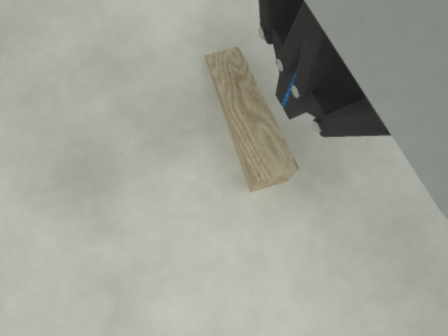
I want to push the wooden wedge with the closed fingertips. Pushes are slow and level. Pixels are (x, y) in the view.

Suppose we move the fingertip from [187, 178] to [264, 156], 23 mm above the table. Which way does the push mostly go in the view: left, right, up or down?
right

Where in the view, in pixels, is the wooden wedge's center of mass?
[251, 128]

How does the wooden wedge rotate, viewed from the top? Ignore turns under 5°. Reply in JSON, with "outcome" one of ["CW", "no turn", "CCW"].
{"outcome": "CCW"}
